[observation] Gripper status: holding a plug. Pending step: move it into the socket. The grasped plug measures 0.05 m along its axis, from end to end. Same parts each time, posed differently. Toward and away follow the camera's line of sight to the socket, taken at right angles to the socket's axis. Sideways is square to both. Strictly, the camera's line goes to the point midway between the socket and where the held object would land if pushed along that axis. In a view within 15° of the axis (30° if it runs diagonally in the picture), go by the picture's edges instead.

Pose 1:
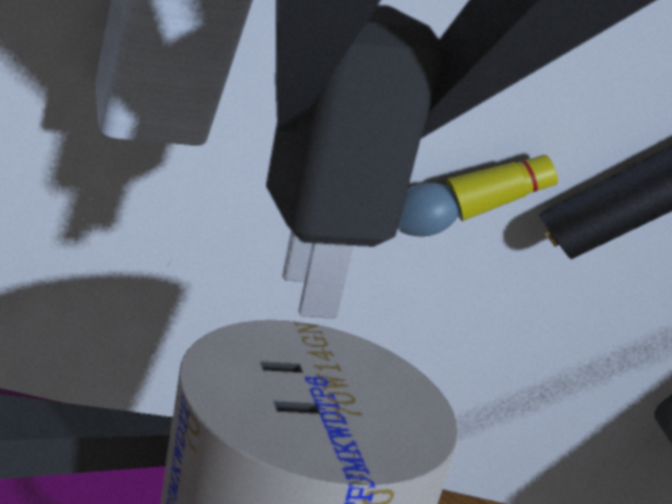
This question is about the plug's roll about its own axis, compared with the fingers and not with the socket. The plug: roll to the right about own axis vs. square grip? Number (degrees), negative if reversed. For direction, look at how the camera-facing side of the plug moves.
0
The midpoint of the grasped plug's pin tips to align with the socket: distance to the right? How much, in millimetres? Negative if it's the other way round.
0
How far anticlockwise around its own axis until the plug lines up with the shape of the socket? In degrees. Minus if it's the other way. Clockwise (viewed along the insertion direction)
0
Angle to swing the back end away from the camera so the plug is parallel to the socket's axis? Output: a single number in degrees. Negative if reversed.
0
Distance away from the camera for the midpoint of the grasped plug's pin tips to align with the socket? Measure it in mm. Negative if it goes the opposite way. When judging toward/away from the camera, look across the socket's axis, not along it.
0
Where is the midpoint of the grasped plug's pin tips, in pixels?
(307, 297)
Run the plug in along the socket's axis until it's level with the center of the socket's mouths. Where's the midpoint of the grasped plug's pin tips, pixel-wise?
(288, 386)

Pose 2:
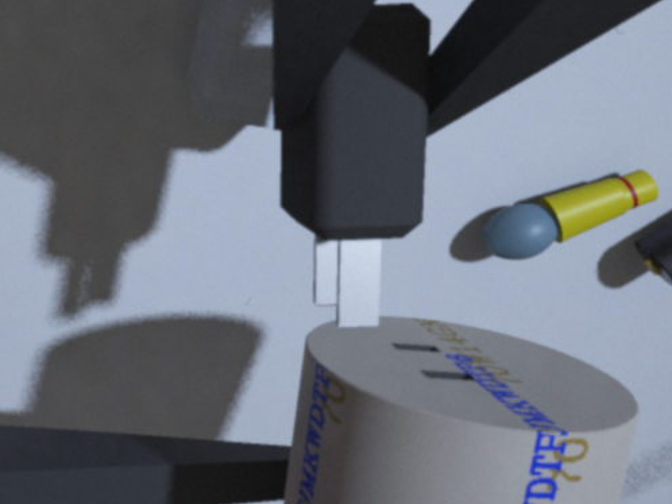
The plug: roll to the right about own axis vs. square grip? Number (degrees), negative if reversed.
0
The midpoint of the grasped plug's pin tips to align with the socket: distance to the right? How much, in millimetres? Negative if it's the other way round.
15
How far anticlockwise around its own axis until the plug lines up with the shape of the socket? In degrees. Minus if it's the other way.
0
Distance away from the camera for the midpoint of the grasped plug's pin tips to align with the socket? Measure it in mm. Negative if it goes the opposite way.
7
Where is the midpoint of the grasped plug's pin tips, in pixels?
(344, 315)
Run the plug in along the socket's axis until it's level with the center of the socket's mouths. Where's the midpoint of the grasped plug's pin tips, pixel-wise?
(338, 356)

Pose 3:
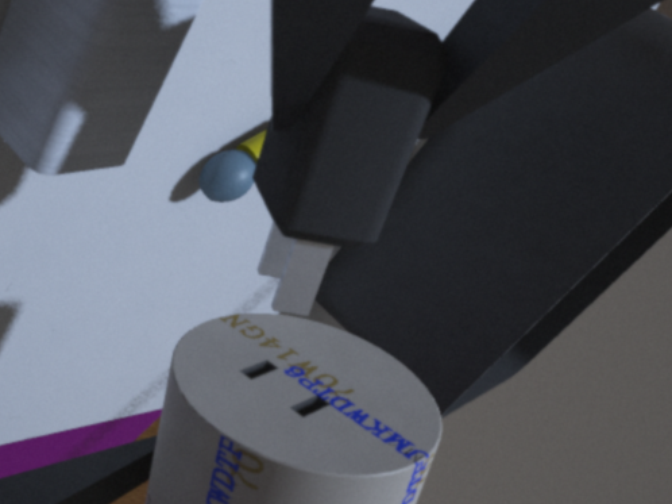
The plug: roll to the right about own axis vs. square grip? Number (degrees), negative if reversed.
0
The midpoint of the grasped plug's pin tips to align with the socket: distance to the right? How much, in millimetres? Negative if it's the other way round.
5
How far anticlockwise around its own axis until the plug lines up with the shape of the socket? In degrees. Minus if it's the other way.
37
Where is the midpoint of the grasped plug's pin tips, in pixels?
(280, 293)
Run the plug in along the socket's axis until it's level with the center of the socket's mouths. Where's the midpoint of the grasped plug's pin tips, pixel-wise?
(258, 384)

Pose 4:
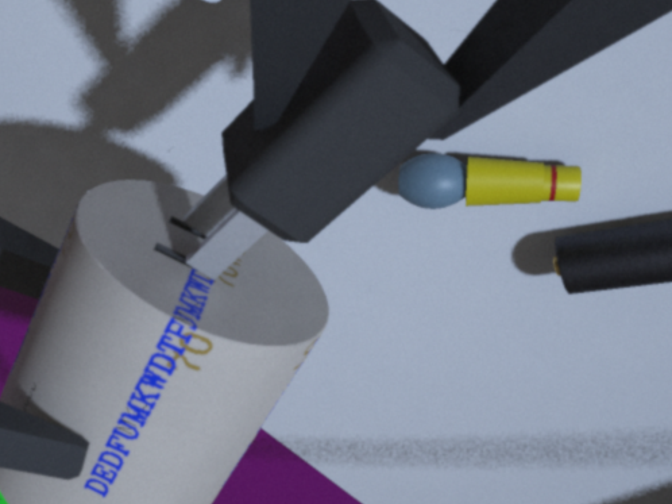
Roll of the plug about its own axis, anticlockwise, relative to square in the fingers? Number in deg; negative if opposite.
-4
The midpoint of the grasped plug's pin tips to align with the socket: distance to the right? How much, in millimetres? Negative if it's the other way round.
-3
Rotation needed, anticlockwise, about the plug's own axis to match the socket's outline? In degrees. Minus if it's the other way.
-17
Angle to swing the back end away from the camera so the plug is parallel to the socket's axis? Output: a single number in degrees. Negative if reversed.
0
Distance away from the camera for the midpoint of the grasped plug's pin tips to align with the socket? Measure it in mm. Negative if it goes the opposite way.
3
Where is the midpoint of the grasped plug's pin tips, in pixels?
(196, 248)
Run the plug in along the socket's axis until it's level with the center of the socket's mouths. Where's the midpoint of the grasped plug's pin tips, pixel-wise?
(193, 255)

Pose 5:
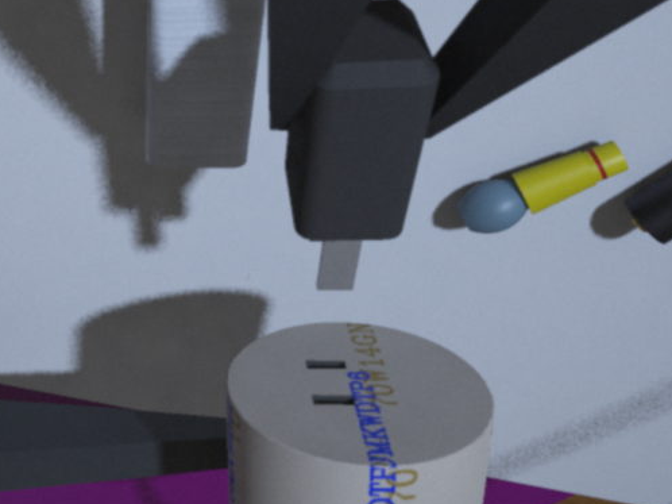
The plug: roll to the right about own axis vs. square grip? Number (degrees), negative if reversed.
-3
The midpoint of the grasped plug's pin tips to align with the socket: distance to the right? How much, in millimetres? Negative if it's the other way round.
1
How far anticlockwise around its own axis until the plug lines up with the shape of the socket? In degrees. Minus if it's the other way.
-2
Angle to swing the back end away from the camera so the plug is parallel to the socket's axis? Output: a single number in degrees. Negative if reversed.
20
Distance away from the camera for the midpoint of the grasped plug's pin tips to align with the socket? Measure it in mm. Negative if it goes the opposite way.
2
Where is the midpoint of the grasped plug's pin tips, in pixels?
(329, 263)
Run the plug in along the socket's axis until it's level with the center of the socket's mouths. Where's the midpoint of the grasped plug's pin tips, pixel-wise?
(325, 385)

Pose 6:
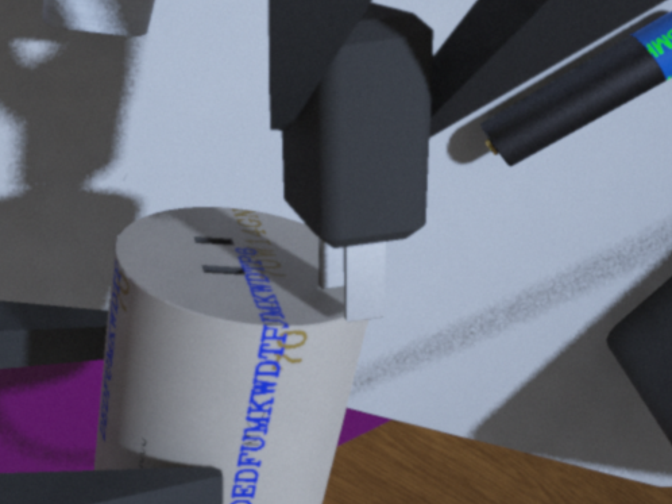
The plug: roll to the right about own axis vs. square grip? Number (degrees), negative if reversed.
4
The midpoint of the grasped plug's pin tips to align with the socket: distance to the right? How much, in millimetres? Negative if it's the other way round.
-25
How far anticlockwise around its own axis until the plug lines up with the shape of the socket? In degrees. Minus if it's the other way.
-4
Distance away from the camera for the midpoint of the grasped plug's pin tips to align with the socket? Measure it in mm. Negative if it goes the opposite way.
12
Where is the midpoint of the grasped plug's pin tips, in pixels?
(350, 302)
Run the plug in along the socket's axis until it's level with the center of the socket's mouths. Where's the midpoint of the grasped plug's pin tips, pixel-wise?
(348, 308)

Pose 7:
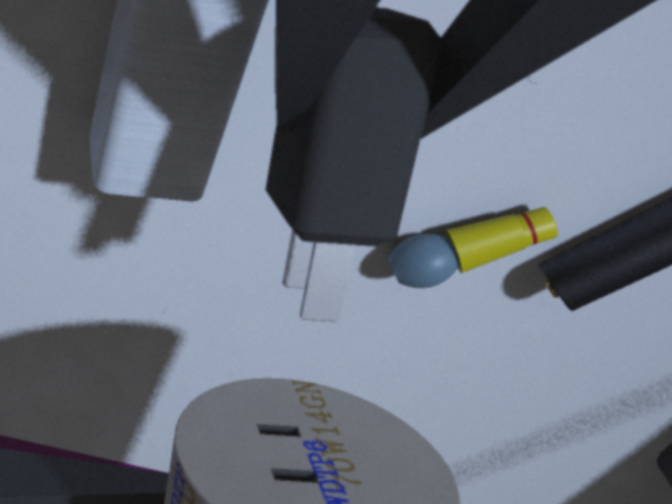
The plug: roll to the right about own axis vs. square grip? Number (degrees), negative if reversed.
0
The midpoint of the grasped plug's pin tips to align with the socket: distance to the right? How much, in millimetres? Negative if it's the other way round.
2
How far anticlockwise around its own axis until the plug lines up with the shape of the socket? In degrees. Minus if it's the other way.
0
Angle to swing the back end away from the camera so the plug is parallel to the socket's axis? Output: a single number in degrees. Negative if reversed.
-2
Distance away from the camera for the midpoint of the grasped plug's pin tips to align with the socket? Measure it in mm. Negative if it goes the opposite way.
-5
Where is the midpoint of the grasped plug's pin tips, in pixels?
(308, 303)
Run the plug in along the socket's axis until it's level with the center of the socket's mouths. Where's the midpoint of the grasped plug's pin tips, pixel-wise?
(281, 434)
